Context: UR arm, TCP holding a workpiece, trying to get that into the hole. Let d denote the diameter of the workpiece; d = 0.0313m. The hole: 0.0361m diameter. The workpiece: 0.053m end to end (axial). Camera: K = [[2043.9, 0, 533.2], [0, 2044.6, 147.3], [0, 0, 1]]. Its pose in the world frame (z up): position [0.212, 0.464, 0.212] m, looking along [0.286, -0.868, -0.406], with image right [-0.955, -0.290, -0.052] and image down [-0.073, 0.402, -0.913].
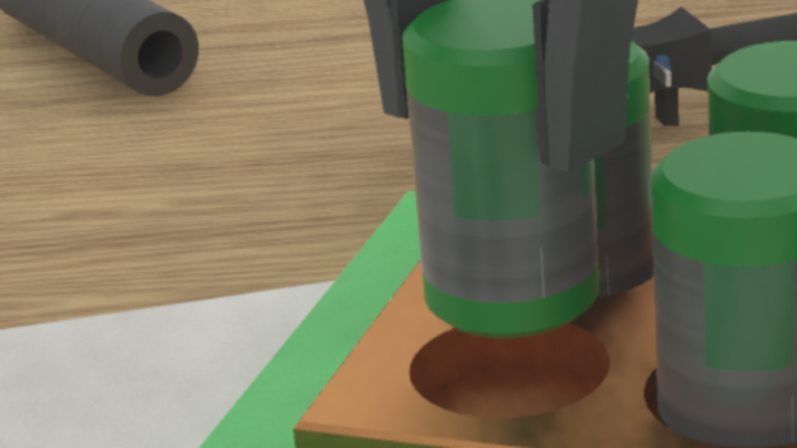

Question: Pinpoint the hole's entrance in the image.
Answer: (509,365)

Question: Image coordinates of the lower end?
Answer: (512,300)

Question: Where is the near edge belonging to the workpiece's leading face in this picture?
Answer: (514,337)

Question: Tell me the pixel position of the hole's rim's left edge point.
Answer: (409,371)

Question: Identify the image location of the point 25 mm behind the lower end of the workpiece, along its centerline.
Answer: (504,173)

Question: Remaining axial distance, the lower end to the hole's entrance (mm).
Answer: 11 mm

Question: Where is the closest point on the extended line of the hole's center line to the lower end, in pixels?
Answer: (506,312)

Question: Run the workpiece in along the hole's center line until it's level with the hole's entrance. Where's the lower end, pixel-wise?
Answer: (515,352)

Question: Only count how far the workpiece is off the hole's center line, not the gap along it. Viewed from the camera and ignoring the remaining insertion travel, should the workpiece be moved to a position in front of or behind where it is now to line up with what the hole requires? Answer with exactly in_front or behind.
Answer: in_front

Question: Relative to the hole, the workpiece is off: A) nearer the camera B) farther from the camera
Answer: B

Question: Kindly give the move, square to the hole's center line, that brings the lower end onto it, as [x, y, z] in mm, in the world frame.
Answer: [-0.3, 4.6, 0.0]

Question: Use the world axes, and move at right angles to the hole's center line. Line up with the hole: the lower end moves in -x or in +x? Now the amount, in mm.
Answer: 0 mm

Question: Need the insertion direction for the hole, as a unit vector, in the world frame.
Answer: [0.00, 0.00, -1.00]

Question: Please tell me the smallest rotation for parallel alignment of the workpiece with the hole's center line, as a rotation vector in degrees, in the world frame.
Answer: [0, 0, 0]

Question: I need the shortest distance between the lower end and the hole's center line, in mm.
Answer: 5
